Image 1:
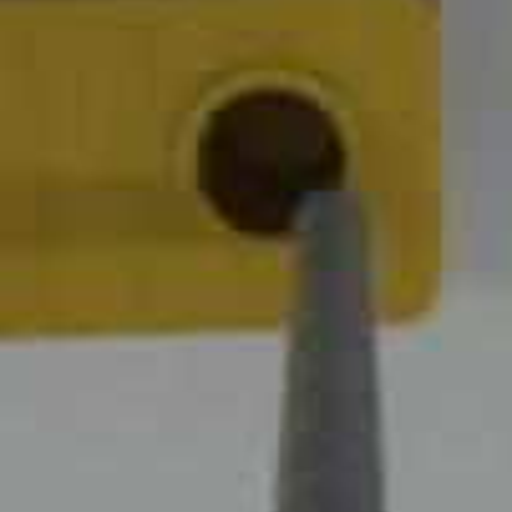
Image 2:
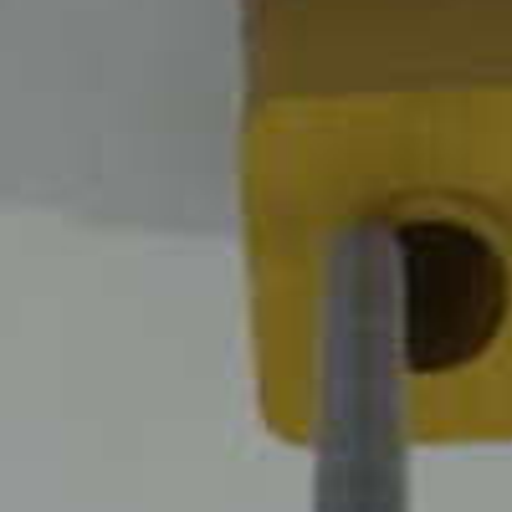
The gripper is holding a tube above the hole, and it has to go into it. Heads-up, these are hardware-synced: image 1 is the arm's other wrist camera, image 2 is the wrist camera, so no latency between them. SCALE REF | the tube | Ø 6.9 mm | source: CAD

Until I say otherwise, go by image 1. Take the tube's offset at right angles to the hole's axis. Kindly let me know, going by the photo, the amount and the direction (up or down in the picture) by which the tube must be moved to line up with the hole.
Up, 4.8 mm
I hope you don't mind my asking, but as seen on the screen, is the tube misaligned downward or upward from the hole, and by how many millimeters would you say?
Downward, 4.8 mm
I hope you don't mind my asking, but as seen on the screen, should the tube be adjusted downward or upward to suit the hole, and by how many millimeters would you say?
Upward, 4.8 mm
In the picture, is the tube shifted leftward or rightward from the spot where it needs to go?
It's shifted rightward.
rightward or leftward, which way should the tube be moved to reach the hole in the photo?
leftward
